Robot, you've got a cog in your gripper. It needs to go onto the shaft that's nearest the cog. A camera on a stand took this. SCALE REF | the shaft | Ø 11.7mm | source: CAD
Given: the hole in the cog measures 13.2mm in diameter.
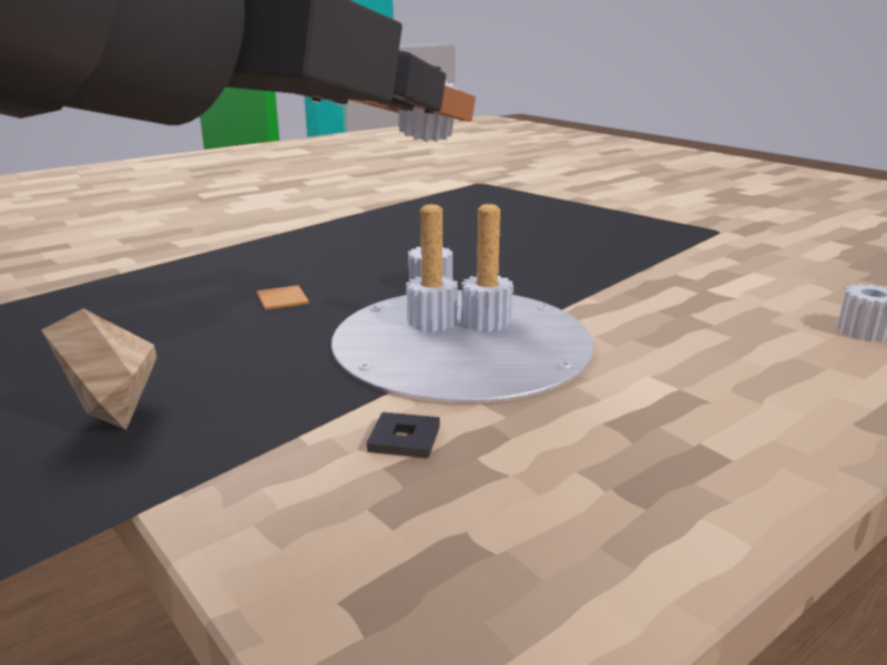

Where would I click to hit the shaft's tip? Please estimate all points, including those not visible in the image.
(431, 206)
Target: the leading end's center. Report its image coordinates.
(425, 130)
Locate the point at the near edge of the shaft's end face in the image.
(431, 208)
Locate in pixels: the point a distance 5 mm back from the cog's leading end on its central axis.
(426, 121)
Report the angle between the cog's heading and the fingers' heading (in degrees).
68
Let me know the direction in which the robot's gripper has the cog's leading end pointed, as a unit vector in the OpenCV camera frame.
[-0.12, 0.78, 0.61]
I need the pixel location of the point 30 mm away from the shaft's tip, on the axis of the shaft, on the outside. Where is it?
(430, 149)
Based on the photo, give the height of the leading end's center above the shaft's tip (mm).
39.0
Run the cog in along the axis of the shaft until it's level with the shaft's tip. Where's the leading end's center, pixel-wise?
(425, 204)
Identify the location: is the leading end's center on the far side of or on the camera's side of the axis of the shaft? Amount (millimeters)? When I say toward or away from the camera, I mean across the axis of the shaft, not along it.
Hard to tell from this view: probably between 1.0 mm to the far side and 11.0 mm to the far side. A closer look or another angle would help.
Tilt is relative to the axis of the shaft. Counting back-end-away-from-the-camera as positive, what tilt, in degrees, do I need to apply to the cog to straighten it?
14 degrees
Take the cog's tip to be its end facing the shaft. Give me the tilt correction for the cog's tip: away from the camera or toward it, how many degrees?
Toward the camera, 14°
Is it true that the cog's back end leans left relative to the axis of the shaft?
no
